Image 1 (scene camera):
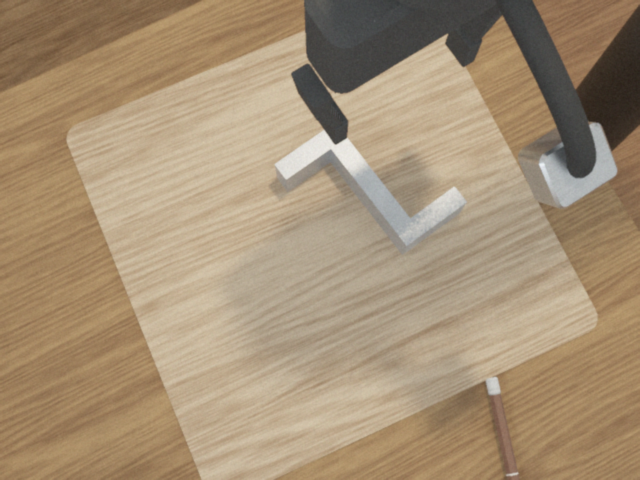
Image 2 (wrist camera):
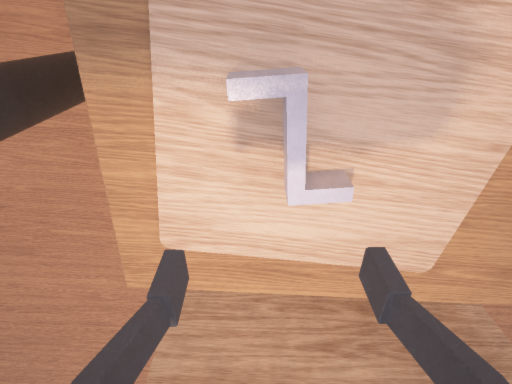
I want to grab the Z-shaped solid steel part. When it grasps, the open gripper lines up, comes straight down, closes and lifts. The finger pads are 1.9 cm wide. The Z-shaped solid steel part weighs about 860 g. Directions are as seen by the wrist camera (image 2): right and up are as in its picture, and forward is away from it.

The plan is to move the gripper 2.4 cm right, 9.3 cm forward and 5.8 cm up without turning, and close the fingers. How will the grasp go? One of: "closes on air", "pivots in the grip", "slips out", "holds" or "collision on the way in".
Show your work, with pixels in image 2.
Open fingertips: (242, 169) and (349, 167)
Their height above the table: 3.7 cm
Way in: clear.
Between the pads: nothing. They close 0.3 cm short of it.
Answer: closes on air
